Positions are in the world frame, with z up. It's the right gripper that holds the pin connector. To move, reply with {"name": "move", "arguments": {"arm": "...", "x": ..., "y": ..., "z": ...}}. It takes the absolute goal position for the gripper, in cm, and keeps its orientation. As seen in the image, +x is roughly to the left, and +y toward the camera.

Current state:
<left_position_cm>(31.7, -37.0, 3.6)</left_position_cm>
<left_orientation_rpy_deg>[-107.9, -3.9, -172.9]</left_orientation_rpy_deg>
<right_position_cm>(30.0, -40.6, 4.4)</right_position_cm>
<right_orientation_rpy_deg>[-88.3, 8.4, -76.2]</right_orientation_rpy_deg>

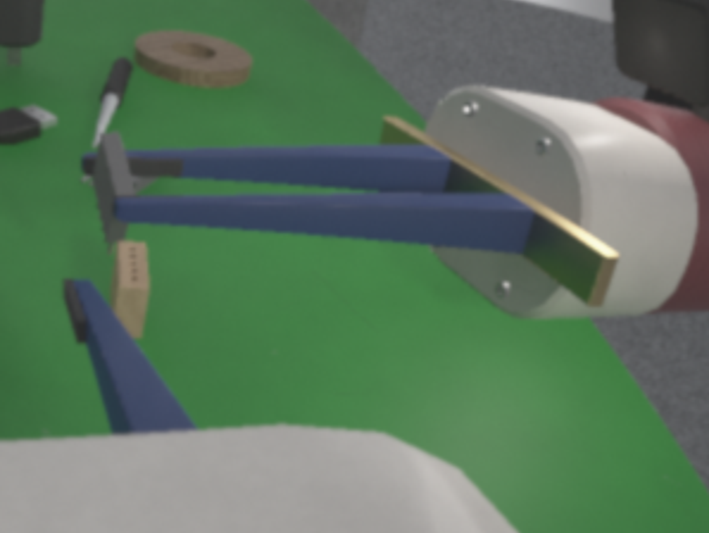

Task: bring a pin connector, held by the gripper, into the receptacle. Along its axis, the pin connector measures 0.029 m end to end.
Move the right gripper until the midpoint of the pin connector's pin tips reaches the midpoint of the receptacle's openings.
{"name": "move", "arguments": {"arm": "right", "x": 29.1, "y": -40.6, "z": 3.5}}

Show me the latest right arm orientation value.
[-88.3, 8.4, -76.2]
